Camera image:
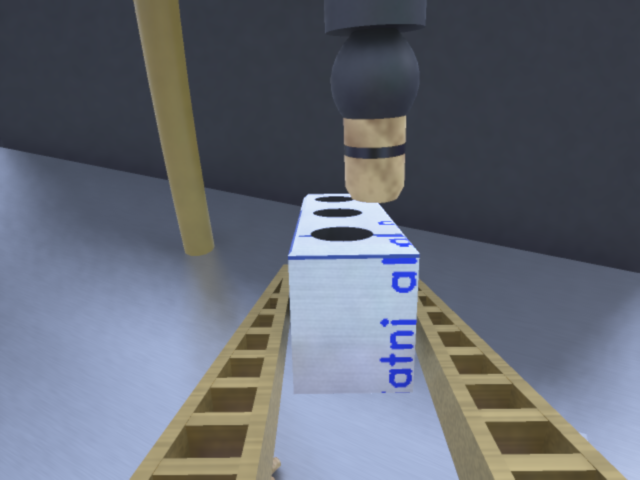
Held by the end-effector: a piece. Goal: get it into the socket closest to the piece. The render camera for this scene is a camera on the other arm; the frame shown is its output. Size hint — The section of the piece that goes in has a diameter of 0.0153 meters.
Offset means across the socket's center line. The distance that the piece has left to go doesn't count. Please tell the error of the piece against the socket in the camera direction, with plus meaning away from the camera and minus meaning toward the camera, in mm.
+3.8 mm

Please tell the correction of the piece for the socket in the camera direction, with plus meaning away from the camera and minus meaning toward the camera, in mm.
-3.8 mm

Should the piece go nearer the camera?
Yes

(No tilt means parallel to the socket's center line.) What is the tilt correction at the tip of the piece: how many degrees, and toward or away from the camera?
7° toward the camera

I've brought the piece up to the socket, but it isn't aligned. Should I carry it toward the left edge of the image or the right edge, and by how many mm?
The left edge, 8.6 mm
